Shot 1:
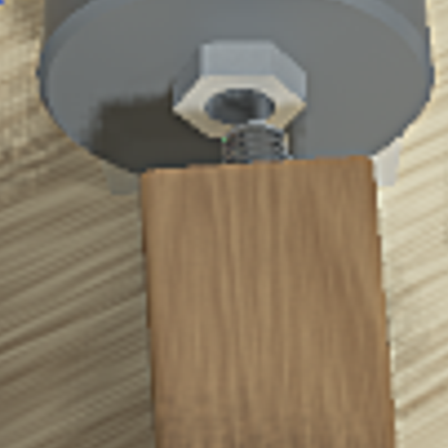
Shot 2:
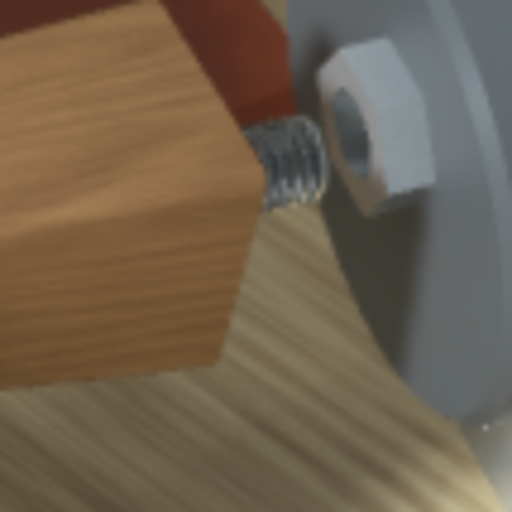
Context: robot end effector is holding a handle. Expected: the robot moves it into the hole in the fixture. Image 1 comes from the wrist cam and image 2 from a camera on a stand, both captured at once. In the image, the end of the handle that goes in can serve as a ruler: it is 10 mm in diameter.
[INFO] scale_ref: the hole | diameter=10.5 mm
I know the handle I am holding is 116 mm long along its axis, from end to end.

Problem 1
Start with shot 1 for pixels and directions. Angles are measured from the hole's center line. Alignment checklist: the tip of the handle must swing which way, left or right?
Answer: right
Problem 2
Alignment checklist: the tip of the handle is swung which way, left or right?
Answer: left
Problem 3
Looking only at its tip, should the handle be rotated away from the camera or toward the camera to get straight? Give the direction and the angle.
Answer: Toward the camera, 9°
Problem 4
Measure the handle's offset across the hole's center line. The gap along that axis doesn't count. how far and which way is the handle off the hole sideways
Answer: 2.0 mm right
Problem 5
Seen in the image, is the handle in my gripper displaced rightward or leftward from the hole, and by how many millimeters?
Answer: Rightward, 2.0 mm
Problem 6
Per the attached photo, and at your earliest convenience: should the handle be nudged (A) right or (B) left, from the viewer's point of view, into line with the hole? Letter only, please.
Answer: B
